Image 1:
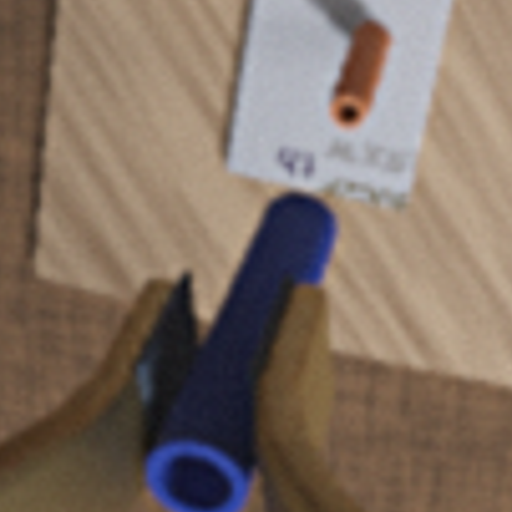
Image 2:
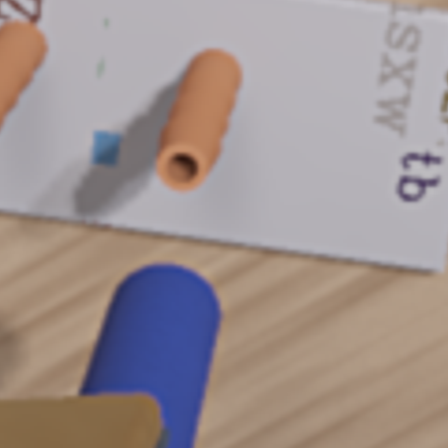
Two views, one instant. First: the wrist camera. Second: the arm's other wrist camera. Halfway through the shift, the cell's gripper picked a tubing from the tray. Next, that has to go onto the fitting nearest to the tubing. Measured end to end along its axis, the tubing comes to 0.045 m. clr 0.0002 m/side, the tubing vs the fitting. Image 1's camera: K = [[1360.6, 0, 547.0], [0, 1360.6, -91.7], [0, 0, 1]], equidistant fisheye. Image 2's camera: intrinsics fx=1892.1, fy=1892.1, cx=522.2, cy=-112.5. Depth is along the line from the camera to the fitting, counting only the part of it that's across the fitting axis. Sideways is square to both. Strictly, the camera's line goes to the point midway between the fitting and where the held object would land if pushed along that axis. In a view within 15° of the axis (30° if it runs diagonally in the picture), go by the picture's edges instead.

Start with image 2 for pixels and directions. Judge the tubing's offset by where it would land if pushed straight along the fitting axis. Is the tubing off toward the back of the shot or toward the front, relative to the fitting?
Toward the back
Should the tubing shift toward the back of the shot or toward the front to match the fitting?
Toward the front
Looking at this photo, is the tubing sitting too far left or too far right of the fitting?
It's sitting too far right.
